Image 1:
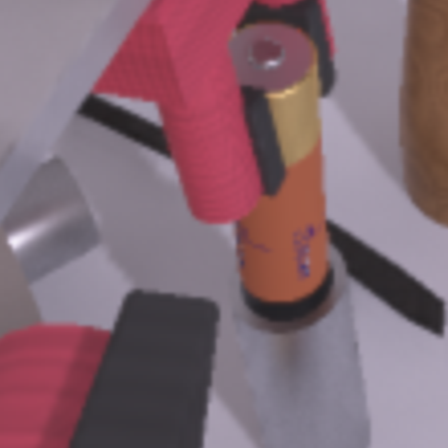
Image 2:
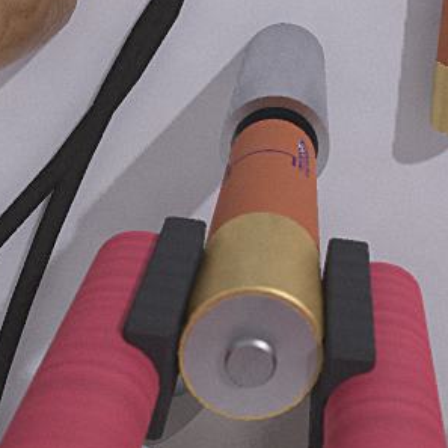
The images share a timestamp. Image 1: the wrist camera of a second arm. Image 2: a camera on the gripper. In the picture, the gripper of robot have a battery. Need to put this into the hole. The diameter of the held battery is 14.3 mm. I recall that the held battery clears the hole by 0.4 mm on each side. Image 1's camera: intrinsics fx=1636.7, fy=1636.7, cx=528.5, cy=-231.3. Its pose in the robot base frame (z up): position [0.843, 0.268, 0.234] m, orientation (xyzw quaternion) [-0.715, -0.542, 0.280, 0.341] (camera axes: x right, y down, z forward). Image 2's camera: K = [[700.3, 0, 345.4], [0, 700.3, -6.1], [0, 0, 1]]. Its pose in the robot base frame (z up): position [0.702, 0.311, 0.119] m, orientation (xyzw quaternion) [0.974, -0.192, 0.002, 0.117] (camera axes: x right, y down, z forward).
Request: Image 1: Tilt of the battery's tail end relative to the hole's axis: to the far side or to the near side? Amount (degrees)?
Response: Near side, 2 degrees

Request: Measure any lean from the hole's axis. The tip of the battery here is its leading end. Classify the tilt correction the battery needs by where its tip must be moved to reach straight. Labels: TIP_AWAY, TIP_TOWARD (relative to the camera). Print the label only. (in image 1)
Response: TIP_TOWARD

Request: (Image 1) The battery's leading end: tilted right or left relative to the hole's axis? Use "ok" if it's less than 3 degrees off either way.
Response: Left

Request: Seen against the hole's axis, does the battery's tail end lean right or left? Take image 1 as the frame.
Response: Right
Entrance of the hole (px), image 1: [287, 281]
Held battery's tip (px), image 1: [283, 264]
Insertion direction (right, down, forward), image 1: [0.03, 0.79, 0.61]
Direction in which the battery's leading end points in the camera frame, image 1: [-0.05, 0.78, 0.63]
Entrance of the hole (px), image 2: [274, 147]
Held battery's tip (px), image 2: [272, 159]
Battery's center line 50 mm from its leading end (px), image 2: [251, 356]
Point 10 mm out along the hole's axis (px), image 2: [271, 175]
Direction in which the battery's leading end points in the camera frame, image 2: [-0.06, -0.15, 0.99]
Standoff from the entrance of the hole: 4.4 mm
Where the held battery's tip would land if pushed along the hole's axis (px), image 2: [274, 147]
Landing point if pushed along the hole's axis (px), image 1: [287, 281]
